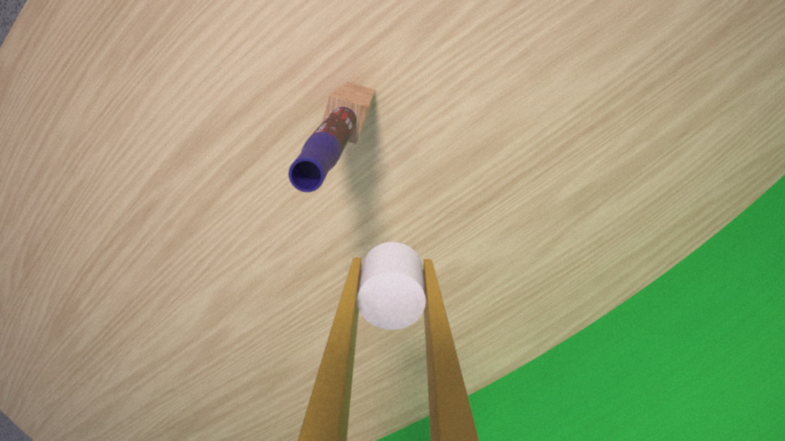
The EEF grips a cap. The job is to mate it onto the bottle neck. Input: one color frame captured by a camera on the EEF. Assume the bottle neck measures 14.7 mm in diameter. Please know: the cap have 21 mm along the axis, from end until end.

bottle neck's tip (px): (306, 175)
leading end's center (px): (392, 268)
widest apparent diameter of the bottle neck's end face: 37 px
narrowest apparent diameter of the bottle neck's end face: 34 px
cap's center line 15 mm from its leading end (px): (391, 291)
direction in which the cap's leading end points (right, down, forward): [0.01, -0.38, 0.93]
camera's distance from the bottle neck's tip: 17.3 cm
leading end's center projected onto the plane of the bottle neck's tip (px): (393, 227)
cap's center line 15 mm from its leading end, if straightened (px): (392, 292)
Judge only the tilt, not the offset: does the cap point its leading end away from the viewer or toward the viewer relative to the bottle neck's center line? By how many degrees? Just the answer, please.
2° away
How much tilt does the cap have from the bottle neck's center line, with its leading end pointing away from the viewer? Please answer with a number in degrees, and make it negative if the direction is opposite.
2
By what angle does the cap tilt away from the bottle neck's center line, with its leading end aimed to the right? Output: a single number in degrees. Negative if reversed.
1
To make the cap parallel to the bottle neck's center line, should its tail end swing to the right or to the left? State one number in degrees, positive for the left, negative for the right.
-1
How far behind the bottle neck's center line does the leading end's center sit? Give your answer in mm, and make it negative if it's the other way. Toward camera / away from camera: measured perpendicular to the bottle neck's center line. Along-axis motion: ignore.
11.3
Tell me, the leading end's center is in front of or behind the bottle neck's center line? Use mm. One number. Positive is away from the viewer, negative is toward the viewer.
11.3
